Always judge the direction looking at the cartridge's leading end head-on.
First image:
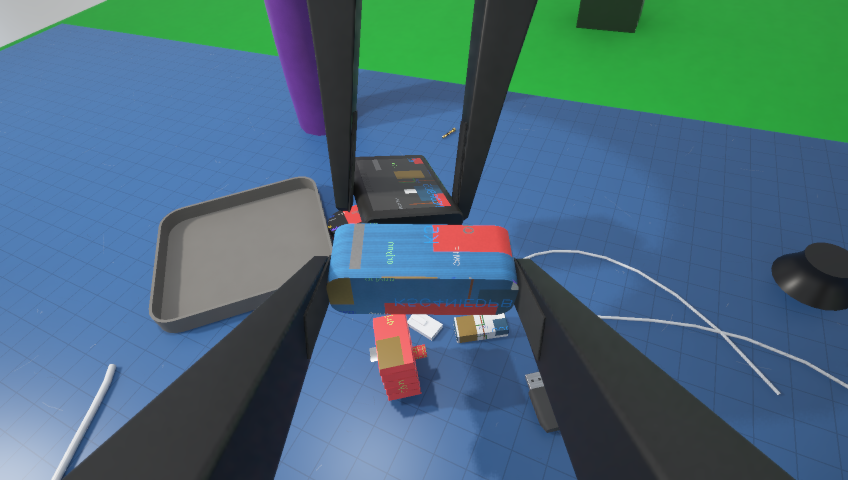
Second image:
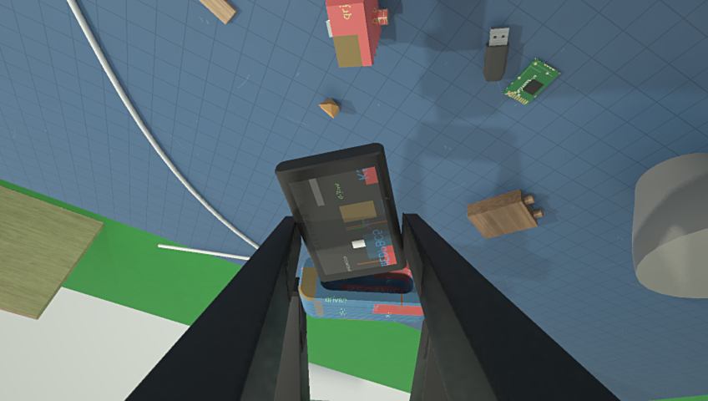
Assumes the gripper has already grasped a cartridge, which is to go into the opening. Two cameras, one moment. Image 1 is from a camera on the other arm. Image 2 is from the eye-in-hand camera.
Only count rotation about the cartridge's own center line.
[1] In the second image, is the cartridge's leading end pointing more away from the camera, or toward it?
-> away
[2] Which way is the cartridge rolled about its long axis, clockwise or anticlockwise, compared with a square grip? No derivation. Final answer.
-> anticlockwise
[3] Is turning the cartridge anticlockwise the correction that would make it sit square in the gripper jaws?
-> no
